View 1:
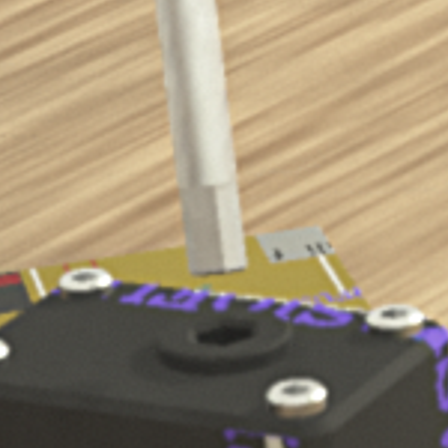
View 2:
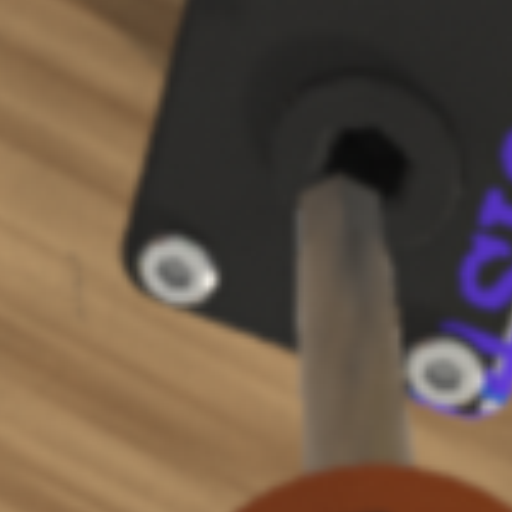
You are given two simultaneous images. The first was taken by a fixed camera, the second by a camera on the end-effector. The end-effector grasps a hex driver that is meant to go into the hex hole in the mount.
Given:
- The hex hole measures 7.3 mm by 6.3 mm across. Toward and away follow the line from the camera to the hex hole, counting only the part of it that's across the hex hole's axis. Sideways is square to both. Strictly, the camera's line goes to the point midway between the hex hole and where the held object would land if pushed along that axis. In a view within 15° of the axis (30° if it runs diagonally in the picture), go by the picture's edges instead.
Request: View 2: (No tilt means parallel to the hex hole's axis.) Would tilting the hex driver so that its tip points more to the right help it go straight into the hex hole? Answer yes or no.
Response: yes

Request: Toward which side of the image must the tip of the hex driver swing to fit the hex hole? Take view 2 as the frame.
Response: Right

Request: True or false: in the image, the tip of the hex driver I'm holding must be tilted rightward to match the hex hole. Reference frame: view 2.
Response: True

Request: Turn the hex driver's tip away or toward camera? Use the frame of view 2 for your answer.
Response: toward

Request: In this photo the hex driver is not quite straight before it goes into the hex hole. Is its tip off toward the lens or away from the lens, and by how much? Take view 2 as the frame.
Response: Away from the lens, 12°

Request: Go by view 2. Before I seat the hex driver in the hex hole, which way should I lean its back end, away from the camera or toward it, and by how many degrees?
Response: Away from the camera, by 12 degrees.

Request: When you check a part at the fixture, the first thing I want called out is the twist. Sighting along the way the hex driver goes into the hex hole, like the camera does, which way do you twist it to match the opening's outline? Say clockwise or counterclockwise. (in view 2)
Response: clockwise

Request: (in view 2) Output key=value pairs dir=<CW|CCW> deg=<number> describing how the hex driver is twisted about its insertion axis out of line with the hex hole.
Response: dir=CCW deg=15
